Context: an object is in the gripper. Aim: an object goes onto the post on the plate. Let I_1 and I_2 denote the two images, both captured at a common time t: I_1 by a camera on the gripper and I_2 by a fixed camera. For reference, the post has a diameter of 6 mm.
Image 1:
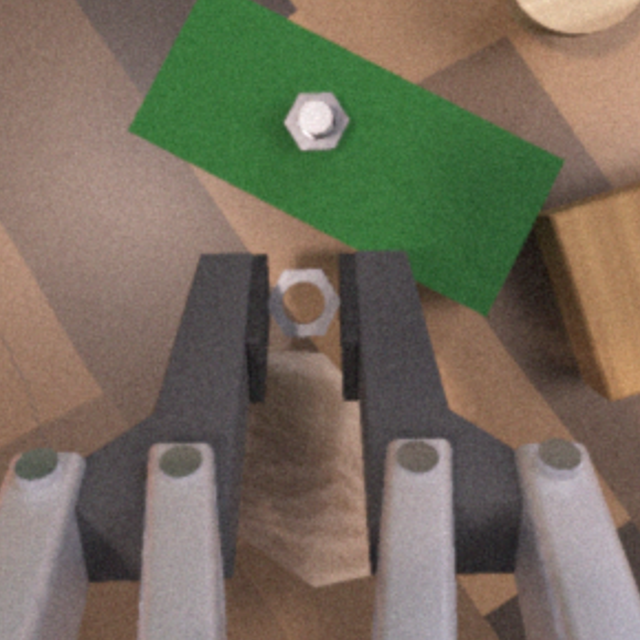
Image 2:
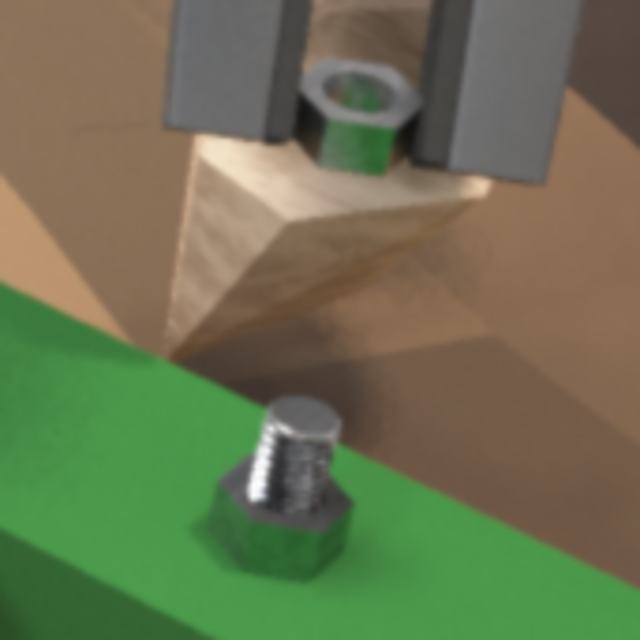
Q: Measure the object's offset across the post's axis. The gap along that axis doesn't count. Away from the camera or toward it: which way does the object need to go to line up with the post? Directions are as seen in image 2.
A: toward

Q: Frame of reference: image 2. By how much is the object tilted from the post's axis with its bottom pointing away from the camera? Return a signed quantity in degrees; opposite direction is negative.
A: 3
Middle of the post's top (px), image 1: [315, 116]
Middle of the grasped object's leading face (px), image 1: [304, 301]
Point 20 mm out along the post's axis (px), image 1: [311, 102]
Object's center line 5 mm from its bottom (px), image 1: [303, 302]
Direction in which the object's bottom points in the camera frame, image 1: [0.00, 0.11, 0.99]
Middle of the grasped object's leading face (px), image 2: [348, 143]
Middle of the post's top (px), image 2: [304, 415]
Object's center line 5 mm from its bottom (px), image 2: [360, 93]
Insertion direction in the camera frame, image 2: [-0.12, 0.86, 0.49]
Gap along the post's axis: 8.5 mm
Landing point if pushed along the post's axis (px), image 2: [328, 229]
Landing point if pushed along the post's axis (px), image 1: [306, 295]
